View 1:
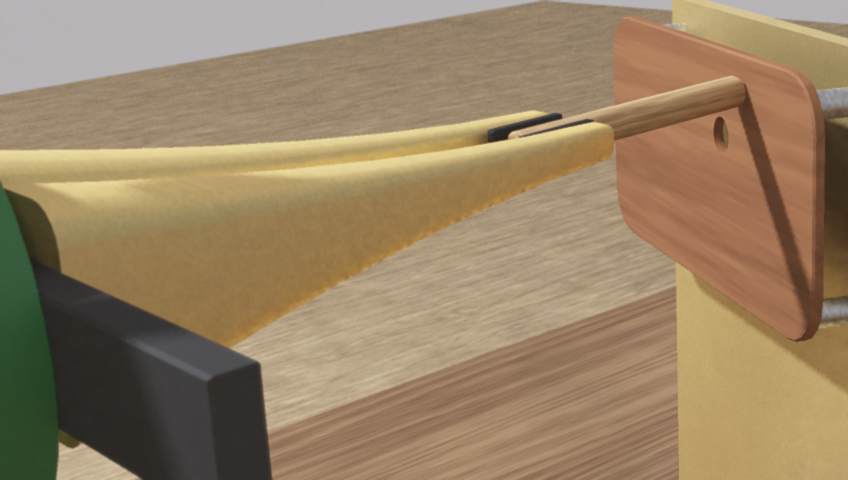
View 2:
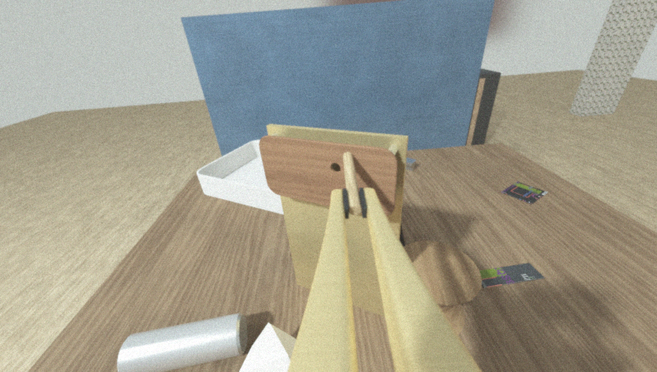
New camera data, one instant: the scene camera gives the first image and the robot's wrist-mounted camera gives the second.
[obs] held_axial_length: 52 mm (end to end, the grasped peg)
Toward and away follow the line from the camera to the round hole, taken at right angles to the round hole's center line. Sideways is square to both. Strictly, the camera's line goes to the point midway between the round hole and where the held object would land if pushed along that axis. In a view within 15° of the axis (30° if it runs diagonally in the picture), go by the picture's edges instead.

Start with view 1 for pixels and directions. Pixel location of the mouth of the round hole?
[720, 135]
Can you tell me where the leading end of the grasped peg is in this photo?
[734, 91]
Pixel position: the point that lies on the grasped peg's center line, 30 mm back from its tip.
[615, 123]
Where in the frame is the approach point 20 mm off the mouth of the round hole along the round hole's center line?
[619, 145]
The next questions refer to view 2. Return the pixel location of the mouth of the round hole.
[335, 167]
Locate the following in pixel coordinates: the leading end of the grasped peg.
[347, 156]
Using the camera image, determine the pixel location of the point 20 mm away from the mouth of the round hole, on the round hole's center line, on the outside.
[321, 183]
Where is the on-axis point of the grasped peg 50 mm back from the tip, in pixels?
[354, 207]
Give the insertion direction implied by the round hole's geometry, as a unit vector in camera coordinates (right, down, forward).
[0.42, -0.47, 0.77]
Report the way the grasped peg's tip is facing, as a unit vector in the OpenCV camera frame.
[0.00, -0.52, 0.85]
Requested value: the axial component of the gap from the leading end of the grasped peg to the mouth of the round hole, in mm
1 mm
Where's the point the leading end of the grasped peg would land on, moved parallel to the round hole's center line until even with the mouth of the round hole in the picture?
[348, 155]
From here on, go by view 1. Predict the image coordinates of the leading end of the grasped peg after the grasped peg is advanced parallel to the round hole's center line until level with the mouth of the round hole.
[740, 90]
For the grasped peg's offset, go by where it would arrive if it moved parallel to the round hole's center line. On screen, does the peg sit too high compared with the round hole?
Yes
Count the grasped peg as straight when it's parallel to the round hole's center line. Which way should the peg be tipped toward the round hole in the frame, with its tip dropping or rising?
dropping
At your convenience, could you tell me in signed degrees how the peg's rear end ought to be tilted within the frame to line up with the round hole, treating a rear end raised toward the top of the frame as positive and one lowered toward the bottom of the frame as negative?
+7°
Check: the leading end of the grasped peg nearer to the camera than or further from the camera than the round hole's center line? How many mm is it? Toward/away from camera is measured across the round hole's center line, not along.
nearer, 11 mm
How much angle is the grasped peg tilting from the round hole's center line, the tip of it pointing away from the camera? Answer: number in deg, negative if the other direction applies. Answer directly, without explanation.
+24
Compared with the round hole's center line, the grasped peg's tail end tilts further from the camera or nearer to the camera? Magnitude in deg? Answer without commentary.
nearer, 24 degrees
